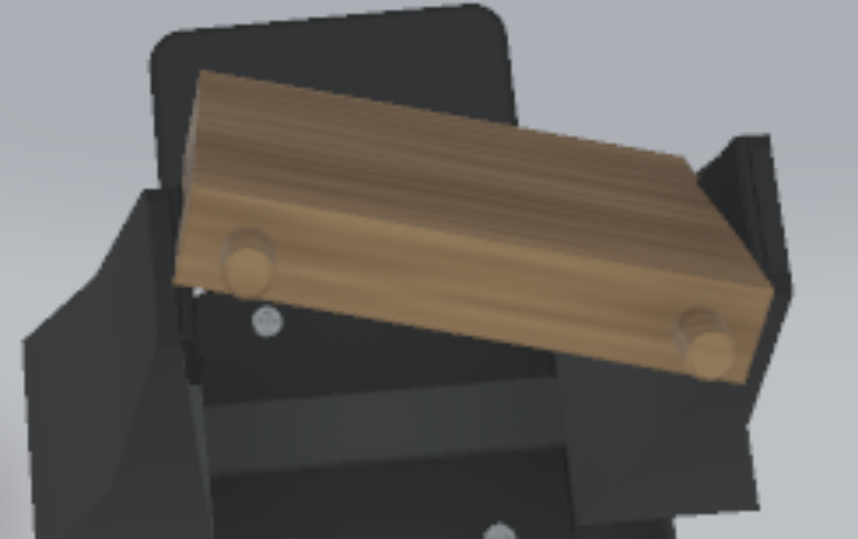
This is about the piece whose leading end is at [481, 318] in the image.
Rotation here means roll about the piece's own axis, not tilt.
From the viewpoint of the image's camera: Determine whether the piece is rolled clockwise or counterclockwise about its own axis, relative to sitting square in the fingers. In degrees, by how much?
15° clockwise
